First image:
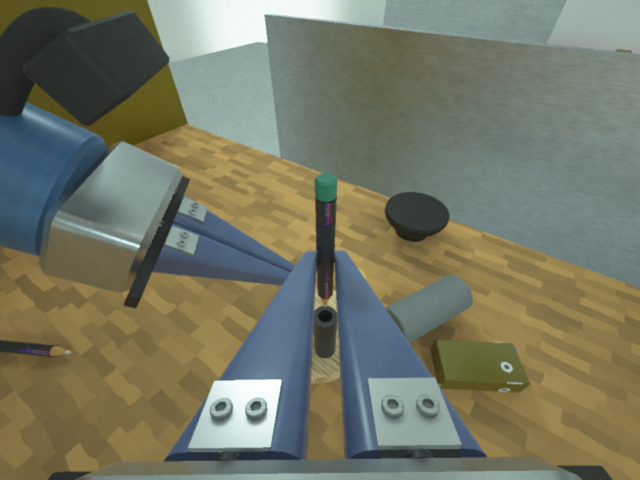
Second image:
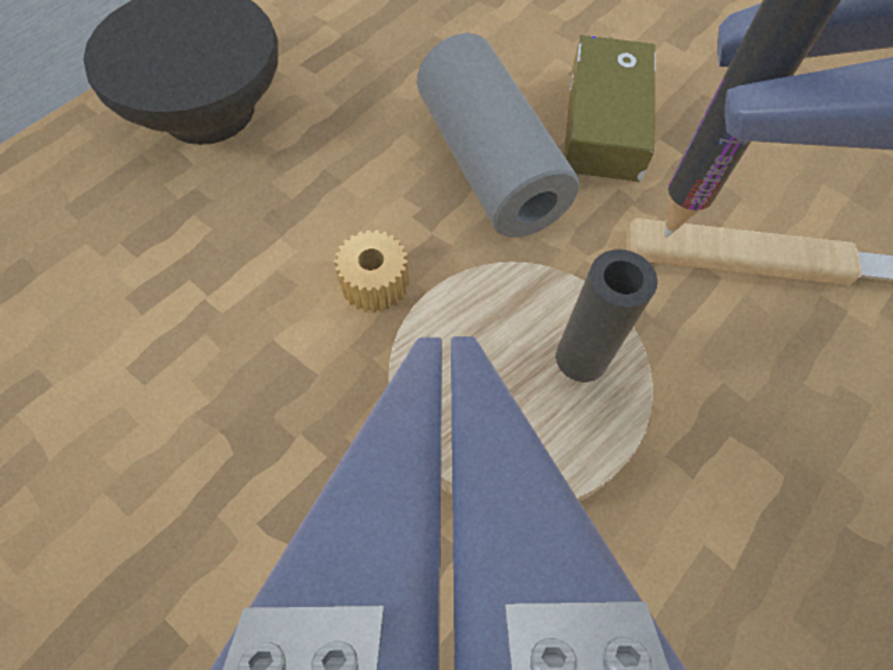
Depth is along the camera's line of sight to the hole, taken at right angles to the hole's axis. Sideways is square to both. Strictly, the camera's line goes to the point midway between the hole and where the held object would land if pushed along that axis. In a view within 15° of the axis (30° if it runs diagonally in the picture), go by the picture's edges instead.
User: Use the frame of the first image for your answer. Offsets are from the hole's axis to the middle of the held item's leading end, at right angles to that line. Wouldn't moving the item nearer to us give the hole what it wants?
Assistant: No
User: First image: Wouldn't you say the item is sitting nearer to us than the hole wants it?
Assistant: Yes
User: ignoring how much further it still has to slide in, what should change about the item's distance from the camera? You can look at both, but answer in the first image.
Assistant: make it farther
